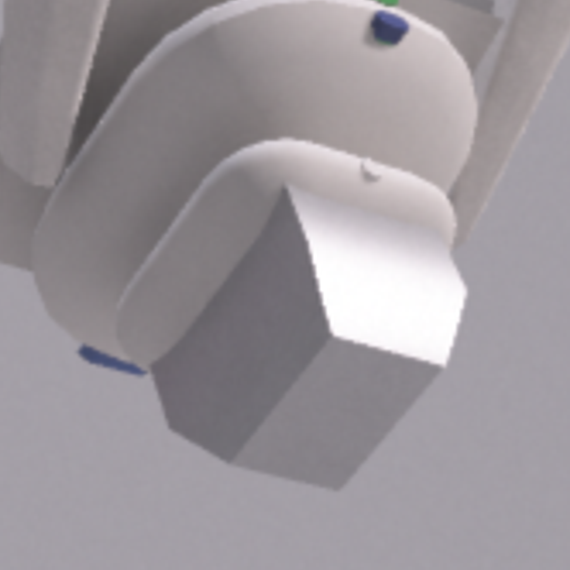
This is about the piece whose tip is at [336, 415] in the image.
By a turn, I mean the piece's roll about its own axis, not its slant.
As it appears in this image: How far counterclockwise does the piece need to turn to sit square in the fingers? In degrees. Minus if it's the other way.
8
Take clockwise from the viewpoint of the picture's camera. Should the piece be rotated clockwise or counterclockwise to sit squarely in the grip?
counterclockwise
